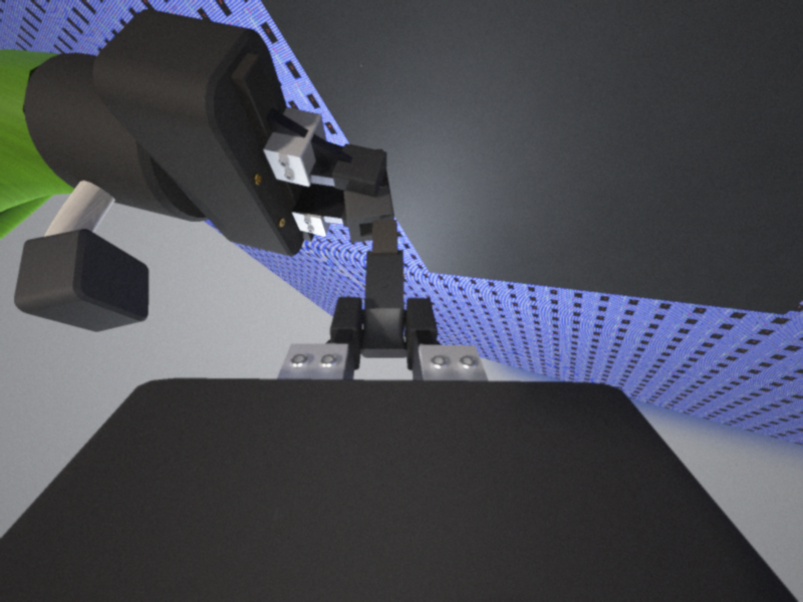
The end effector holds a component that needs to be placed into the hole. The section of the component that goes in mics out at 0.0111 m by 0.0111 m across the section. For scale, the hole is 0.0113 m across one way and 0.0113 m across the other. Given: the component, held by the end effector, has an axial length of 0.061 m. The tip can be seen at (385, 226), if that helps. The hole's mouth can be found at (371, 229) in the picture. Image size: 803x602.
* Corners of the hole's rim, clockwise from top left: (359, 223), (382, 221), (382, 234), (360, 236)
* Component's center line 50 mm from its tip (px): (384, 328)
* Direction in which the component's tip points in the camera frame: [0.01, -0.92, 0.39]
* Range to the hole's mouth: 15.0 cm
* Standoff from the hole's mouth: 2.8 mm
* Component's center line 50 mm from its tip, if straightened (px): (401, 328)
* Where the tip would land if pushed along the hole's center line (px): (385, 221)

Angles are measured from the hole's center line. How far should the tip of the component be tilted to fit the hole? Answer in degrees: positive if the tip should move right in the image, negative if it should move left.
-8°

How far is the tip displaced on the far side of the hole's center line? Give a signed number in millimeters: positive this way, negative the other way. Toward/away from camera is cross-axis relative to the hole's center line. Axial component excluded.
-4.7

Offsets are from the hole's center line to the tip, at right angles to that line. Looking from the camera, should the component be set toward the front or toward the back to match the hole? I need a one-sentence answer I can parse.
It should be set toward the back.

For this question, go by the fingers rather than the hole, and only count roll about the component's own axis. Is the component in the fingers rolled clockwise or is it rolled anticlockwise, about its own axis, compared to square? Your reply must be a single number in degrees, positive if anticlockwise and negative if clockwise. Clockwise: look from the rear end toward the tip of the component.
4

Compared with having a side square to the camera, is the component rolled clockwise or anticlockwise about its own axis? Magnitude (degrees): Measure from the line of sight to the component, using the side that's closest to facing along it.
Anticlockwise, 4 degrees
